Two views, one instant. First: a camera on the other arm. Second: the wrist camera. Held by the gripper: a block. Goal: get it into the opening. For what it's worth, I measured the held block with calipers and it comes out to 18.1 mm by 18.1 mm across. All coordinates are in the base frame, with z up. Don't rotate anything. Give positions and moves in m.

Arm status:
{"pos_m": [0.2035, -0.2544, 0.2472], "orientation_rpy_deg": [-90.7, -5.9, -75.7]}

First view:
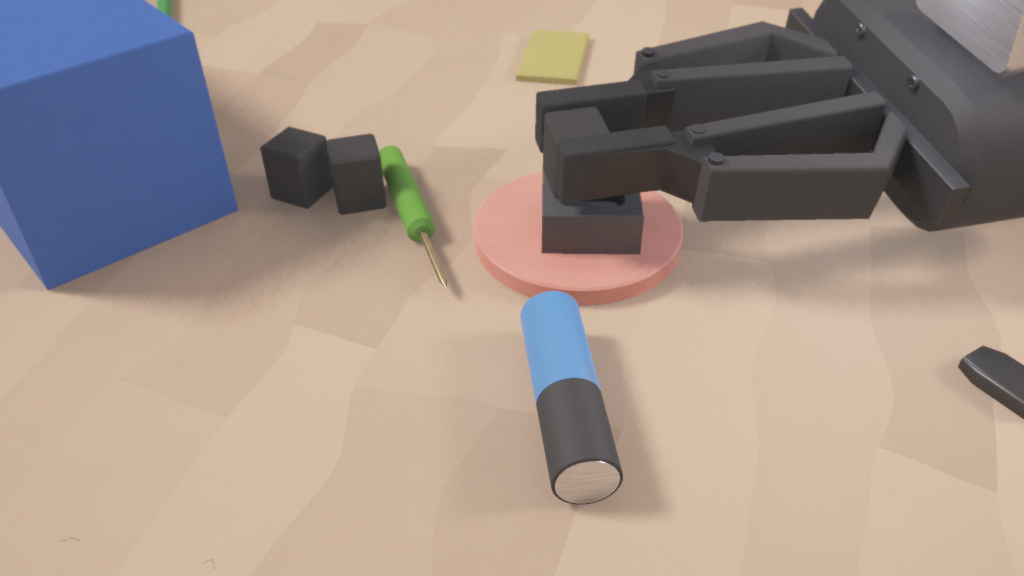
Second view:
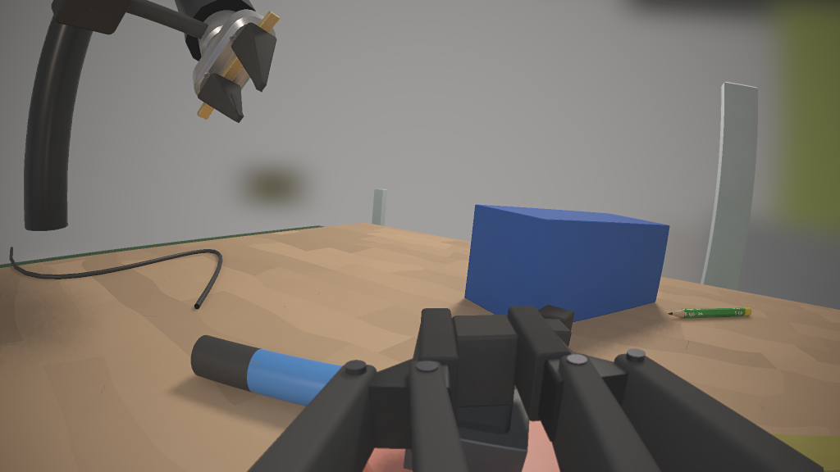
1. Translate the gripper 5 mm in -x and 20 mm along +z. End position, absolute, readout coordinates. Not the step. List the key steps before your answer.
Now at [0.2035, -0.2544, 0.2472]
Move by [-0.0050, 0.0000, 0.0200]
x: 0.2035 - 0.0050 = 0.1985
y: -0.2544 + 0.0000 = -0.2544
z: 0.2472 + 0.0200 = 0.2672
Answer: [0.1985, -0.2544, 0.2672]
